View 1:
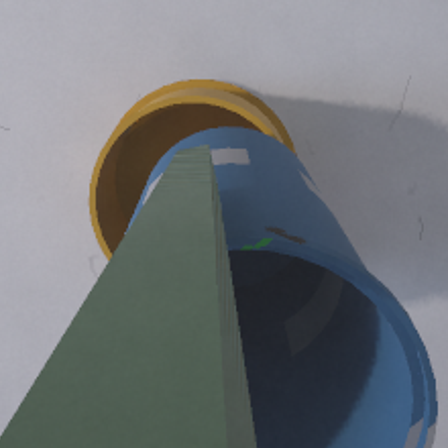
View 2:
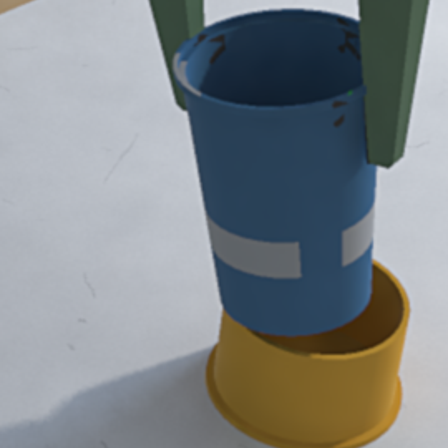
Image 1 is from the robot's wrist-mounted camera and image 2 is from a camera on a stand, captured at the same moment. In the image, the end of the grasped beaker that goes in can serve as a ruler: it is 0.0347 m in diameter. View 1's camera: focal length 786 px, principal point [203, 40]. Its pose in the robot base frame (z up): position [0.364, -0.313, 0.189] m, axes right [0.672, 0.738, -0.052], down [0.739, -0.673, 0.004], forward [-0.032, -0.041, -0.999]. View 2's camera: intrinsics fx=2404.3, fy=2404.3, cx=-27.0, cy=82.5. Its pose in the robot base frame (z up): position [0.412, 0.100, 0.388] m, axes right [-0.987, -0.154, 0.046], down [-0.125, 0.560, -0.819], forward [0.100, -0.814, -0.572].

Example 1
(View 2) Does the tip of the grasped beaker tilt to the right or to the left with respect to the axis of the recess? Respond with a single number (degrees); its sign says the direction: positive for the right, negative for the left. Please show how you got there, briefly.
Tip at [294, 293]
50 mm back along its center line: [283, 105]
If it were straight, that would be at [322, 118]
The difference has a component of 41.1 px to the left
At about 4.56 px/mm, that's 41.1 / 4.56 = 9.0 mm
Its rear end leans asin(9.0 / 50) = 10° that way, so its tip points to the right
=> 10
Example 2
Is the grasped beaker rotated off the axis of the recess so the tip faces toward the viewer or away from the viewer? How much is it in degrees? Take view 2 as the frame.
Toward, 5°
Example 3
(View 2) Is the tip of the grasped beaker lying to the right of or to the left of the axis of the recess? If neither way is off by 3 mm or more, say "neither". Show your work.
Tip at [294, 293], recess at [317, 297]
Gap along the axis ≈ 4.6 mm
Pushed straight in, it lands at [292, 308]
Its miss has a component of 23.2 px to the left
Scale that way ≈ 4.32 px/mm
Offset = 23.2 / 4.32 = 5.4 mm
=> Left
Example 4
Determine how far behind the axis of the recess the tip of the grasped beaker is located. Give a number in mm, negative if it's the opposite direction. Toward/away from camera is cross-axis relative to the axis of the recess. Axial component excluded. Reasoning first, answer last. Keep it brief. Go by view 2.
View 2: tip at [294, 293], recess at [317, 297]
View 1: tip at [229, 209], recess at [193, 200]
Let g be the gap along the axis, d the offset away from view 2's camera, and s the offset to the right in view 2
s ≈ -5.4 mm
In view 2 it looks 0.1 mm out along the axis: 0.78 g + 0.63 d = 0.1
In view 1 it looks -0.5 mm out along the axis: 0.21 g + 0.81 d - 0.54 s = -0.5
Solving: g = 4.5 mm, d = -5.4 mm
=> -5.4
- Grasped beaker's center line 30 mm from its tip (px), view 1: [234, 285]
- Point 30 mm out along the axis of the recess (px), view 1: [181, 237]
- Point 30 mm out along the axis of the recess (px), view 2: [334, 196]
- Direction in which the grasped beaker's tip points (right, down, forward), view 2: [0.11, 0.88, 0.47]
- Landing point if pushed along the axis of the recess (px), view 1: [229, 205]
